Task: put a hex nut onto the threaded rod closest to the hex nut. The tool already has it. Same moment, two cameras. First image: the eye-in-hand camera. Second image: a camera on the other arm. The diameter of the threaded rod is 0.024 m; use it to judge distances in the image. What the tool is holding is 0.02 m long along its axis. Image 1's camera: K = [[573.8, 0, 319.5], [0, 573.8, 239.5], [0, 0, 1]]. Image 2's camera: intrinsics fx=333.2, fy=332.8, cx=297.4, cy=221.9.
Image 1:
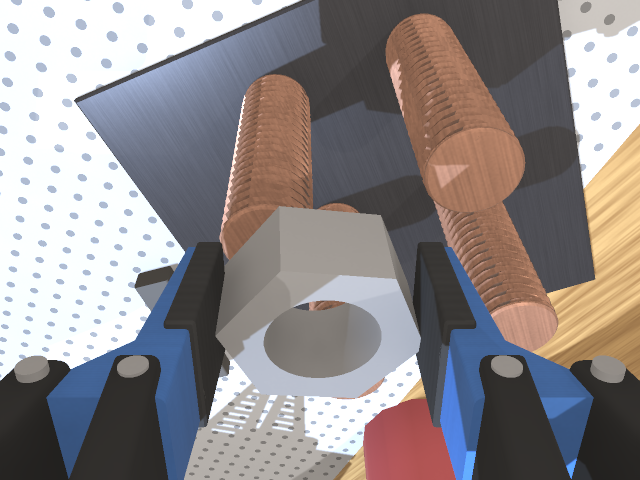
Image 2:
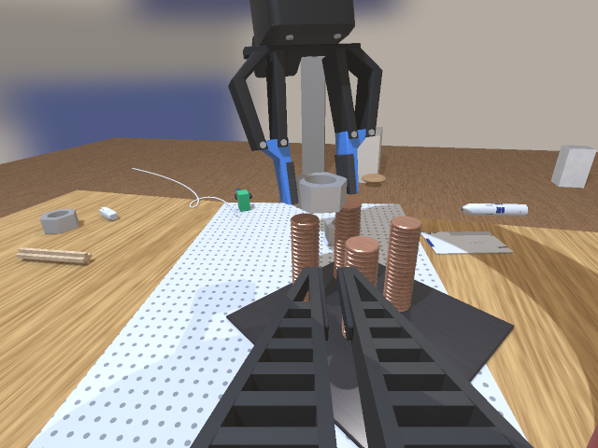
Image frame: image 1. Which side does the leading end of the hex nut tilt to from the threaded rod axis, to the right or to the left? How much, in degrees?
left, 2°
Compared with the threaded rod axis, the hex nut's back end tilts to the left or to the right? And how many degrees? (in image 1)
right, 2°
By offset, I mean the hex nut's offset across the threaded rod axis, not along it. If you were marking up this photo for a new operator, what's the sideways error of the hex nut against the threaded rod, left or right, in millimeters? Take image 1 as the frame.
Right, 12.1 mm
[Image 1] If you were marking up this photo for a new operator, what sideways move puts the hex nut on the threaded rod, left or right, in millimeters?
Left, 12.1 mm
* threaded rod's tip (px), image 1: [267, 244]
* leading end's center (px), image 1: [316, 274]
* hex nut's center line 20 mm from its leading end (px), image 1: [322, 340]
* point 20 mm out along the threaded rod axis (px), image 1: [263, 301]
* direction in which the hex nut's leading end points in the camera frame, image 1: [-0.07, -0.64, 0.76]
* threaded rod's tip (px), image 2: [304, 218]
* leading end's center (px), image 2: [319, 203]
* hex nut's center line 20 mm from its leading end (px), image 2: [320, 179]
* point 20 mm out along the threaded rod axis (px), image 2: [304, 194]
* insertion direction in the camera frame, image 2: [0.02, 0.91, 0.41]
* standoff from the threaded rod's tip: 10.9 mm
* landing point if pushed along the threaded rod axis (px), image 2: [319, 216]
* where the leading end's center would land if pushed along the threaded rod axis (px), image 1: [315, 245]
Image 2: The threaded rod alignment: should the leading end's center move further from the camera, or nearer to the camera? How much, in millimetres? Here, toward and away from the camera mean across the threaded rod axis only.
nearer, 3.9 mm
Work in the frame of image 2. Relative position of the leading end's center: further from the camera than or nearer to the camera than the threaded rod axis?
further
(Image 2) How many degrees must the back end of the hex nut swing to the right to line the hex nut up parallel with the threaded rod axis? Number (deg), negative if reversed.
-2
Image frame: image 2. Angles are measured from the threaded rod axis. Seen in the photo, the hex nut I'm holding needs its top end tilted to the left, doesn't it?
Yes
